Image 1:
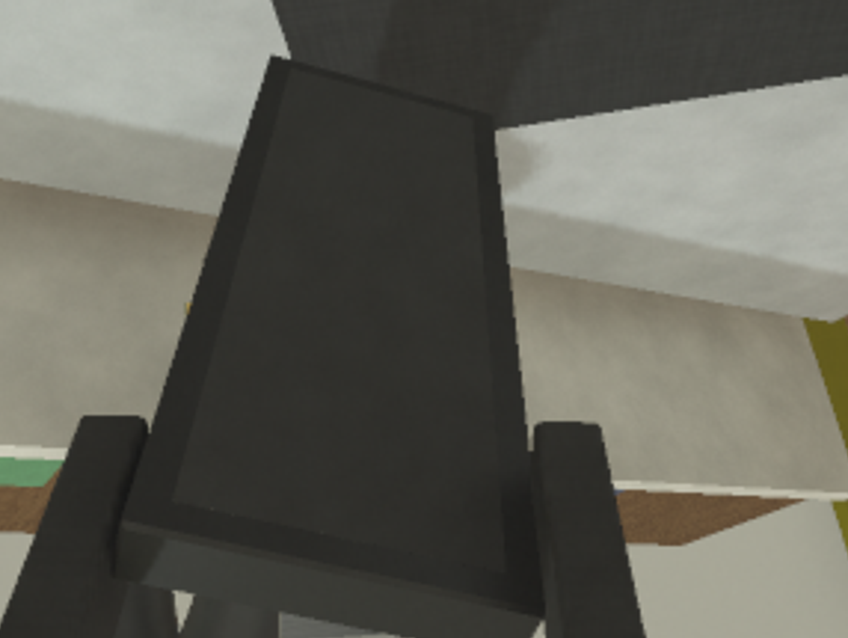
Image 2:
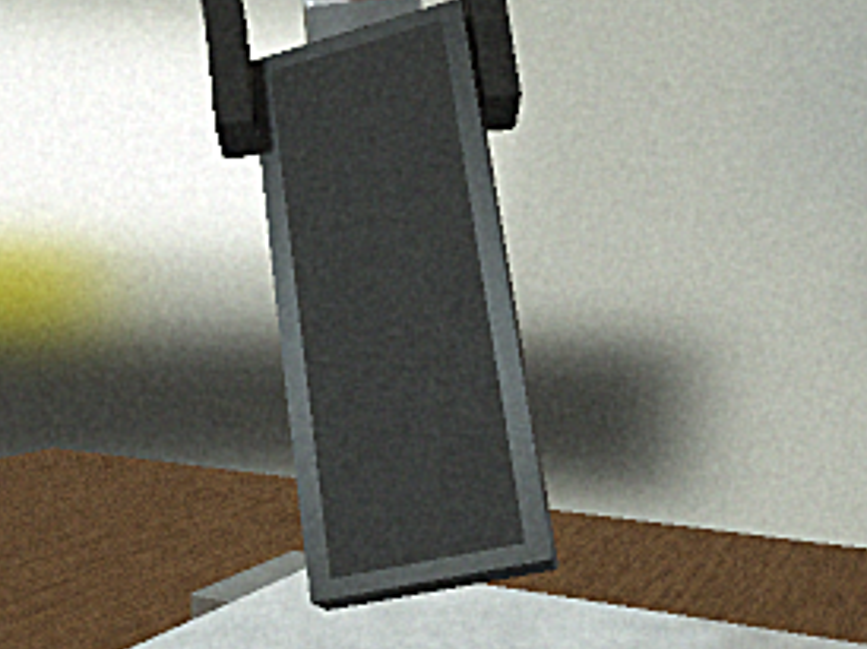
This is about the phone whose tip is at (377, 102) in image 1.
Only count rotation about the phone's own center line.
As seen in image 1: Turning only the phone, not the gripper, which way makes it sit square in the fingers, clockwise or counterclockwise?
counterclockwise
